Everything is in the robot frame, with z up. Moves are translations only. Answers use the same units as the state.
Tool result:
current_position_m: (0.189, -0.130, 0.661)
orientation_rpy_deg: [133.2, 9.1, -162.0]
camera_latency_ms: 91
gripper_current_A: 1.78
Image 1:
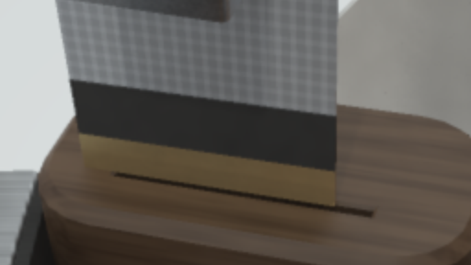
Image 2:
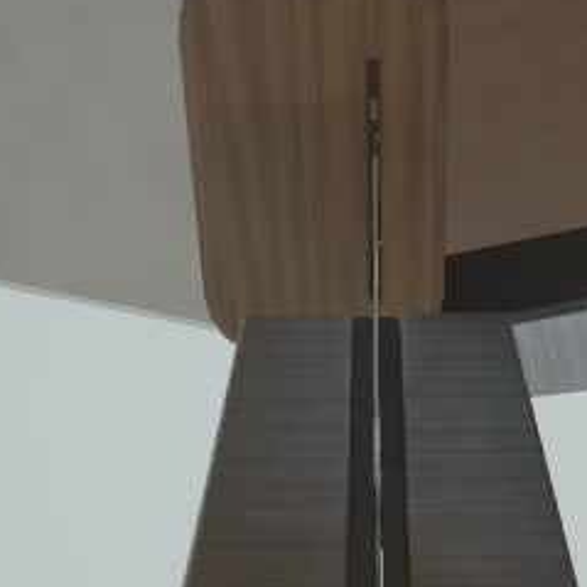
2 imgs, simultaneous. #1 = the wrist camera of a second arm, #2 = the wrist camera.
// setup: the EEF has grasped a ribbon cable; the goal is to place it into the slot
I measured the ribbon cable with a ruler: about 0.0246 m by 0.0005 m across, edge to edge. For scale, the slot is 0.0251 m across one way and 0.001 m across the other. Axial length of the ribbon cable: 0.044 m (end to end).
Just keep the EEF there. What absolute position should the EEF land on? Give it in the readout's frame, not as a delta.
(0.189, -0.130, 0.661)
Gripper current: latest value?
1.78 A
